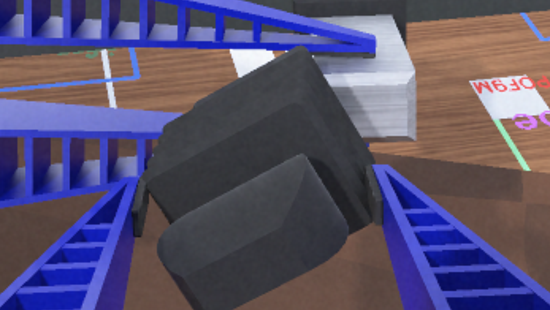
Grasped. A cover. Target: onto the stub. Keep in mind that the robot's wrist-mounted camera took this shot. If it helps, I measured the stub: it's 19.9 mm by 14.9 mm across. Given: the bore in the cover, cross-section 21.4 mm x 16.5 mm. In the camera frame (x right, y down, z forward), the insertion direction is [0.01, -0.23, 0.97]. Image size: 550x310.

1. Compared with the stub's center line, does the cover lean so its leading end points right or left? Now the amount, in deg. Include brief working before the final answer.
Leading end at (273, 117)
50 mm back along its center line: (253, 229)
If it were straight, that would be at (271, 223)
The difference has a component of 18.6 px left
At about 6.49 px/mm, that's 18.6 / 6.49 = 2.9 mm
Its rear end leans asin(2.9 / 50) = 3° that way, so its leading end points right
Answer: Right, 3°
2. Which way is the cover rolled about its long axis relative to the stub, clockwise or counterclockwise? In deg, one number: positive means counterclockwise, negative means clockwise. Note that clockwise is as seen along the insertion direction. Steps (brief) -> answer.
Across its leading end, its midline runs from (218, 147) to (330, 86)
Matched to the stub, that would run from (208, 118) to (339, 116)
So it's rolled about 29° counterclockwise
Answer: 29
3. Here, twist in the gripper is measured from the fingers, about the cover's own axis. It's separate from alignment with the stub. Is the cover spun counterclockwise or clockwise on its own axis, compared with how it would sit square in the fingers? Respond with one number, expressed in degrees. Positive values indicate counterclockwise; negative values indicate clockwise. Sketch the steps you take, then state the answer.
Across its leading end, its midline runs from (218, 147) to (330, 86)
Square in the fingers, that would run from (208, 118) to (339, 116)
So it's rolled about 29° counterclockwise
Answer: 29
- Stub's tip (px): (367, 111)
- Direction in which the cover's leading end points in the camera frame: [0.07, -0.25, 0.97]
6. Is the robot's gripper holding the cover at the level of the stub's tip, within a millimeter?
Yes
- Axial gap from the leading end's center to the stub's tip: 1.0 mm
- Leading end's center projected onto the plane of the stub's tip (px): (273, 115)
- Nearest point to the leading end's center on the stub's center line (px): (367, 112)
